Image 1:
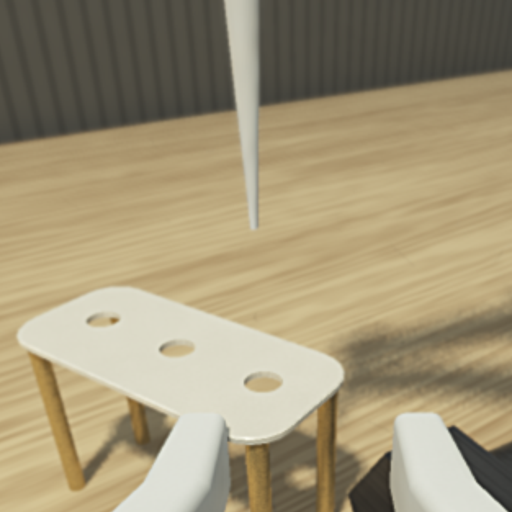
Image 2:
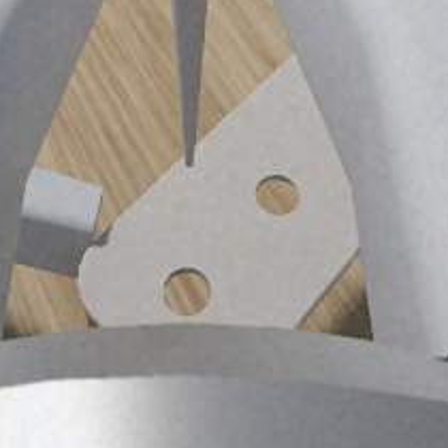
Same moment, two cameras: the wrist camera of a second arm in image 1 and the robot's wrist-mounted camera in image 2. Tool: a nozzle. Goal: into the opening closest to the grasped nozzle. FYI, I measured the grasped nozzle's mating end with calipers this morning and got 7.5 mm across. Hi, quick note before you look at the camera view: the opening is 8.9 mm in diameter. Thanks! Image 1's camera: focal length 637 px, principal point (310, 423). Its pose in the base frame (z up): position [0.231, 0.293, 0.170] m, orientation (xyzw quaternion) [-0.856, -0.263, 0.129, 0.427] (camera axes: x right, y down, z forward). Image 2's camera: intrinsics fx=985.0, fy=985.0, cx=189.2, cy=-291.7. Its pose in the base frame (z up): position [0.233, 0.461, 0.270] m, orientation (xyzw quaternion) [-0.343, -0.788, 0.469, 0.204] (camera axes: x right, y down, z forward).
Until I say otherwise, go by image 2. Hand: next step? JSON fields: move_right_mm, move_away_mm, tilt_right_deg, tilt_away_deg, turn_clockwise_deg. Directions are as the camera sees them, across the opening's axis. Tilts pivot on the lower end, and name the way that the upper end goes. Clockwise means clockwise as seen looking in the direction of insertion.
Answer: {"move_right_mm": -0.4, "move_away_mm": -0.2, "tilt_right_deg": 0, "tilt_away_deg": 0, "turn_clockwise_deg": 0}
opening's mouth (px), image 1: (263, 381)
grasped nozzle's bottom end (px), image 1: (254, 228)
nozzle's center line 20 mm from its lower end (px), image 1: (248, 115)
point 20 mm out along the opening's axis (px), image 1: (259, 300)
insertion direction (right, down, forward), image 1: [0.00, 0.80, 0.60]
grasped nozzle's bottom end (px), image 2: (189, 163)
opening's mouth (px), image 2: (187, 291)
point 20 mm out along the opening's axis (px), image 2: (186, 222)
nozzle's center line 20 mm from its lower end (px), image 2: (189, 78)
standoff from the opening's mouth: 35.2 mm
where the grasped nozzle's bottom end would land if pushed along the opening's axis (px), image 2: (189, 289)
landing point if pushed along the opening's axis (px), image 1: (262, 380)

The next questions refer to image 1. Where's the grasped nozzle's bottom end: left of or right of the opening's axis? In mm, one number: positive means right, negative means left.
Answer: -0.3
